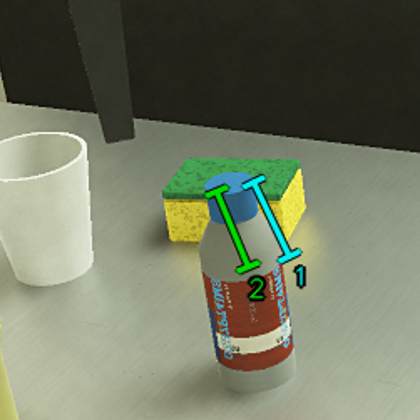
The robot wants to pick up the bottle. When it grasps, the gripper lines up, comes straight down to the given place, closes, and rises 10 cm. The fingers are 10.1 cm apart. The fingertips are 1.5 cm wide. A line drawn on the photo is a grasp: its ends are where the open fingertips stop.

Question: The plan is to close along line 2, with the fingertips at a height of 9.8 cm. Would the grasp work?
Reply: Yes
